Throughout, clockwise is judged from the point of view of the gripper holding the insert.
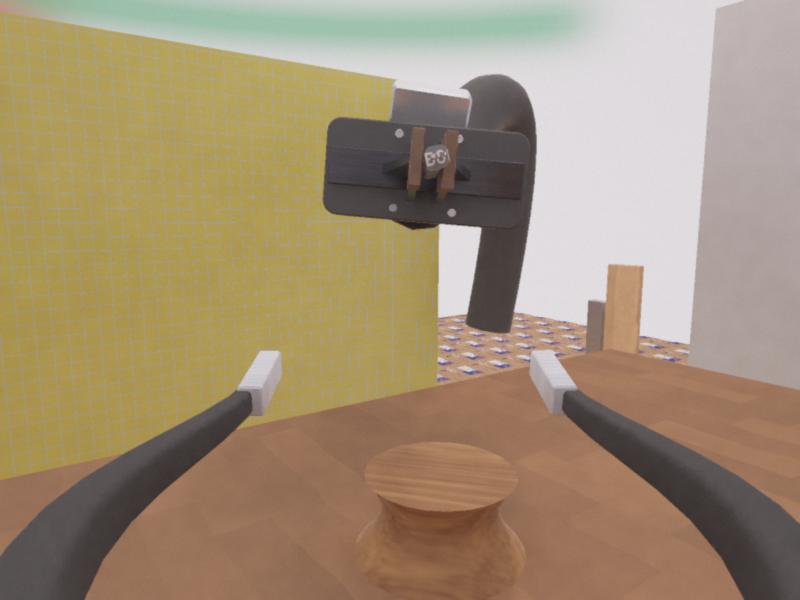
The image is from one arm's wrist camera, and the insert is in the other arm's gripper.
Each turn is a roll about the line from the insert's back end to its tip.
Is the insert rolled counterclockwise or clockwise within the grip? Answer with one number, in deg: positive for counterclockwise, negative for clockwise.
-17

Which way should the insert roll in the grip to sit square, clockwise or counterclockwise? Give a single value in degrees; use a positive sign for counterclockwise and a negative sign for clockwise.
17

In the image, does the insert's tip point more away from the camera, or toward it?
toward
